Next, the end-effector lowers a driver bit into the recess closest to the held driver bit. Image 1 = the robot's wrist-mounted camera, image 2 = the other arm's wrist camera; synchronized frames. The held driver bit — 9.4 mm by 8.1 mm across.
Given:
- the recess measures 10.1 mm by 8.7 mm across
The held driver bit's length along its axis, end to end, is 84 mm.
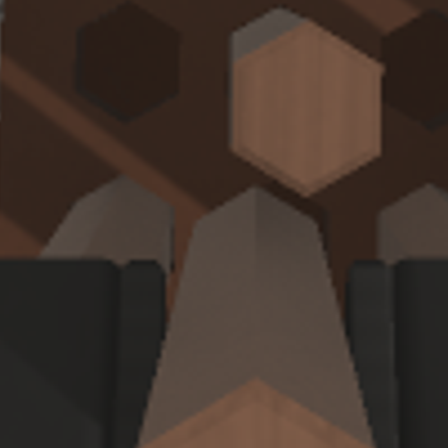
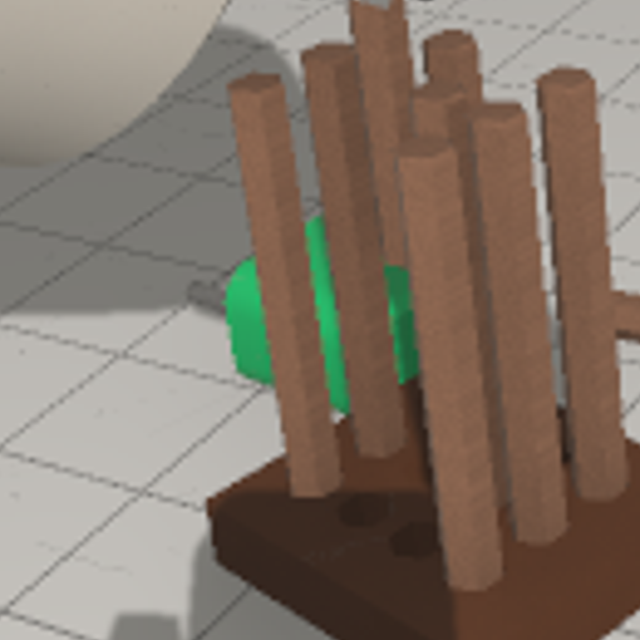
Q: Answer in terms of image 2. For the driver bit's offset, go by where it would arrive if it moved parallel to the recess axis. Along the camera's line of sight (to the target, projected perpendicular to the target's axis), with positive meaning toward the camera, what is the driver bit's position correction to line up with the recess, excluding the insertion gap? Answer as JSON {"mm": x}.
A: {"mm": 3.4}

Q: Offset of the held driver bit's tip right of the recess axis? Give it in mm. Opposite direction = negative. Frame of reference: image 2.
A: 0.8

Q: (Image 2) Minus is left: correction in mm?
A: -0.8 mm
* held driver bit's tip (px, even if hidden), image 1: [255, 257]
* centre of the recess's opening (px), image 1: [276, 242]
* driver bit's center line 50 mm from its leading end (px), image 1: [255, 373]
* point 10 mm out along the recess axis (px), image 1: [278, 255]
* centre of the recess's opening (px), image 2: [430, 468]
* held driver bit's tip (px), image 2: [409, 256]
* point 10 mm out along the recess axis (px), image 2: [424, 417]
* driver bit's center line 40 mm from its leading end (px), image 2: [378, 25]
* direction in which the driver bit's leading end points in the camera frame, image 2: [0.07, 0.92, 0.38]
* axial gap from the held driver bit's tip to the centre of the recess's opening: 38.1 mm
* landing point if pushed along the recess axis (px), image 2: [434, 455]
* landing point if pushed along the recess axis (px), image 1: [250, 207]

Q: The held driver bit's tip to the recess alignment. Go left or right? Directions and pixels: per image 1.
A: right

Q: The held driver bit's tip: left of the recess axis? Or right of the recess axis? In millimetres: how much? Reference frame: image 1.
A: left, 2.1 mm
